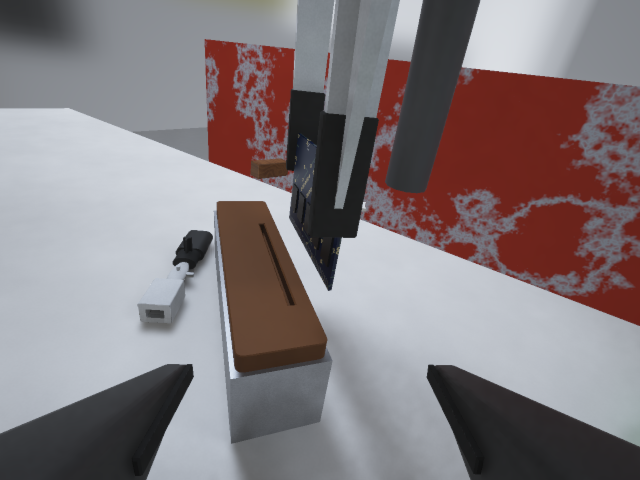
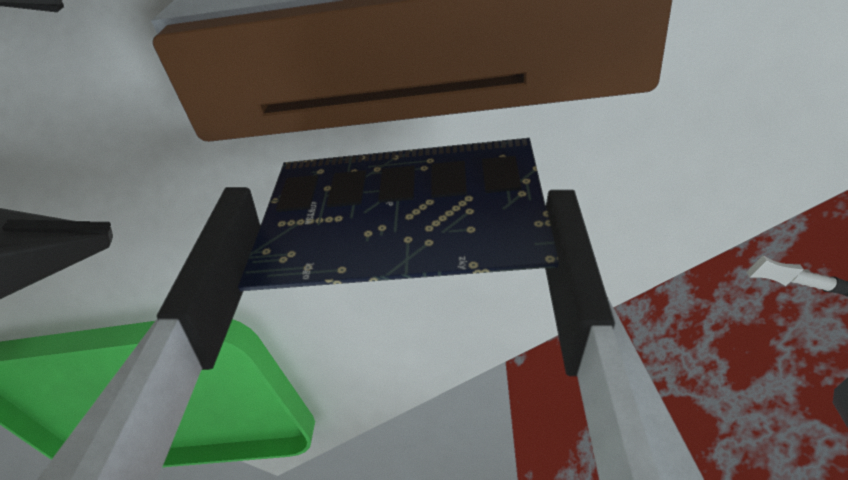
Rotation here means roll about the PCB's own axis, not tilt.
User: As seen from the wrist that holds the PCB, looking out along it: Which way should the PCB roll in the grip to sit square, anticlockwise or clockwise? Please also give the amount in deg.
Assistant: 6.6 deg clockwise
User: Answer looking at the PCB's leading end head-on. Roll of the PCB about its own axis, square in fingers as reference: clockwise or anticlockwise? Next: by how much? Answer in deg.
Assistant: 6.6 deg clockwise
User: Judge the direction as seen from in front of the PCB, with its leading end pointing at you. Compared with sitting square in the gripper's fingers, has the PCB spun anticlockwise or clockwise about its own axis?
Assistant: Clockwise
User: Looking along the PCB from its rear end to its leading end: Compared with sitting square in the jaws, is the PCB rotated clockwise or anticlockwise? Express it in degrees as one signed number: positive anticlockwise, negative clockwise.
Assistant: 6.6
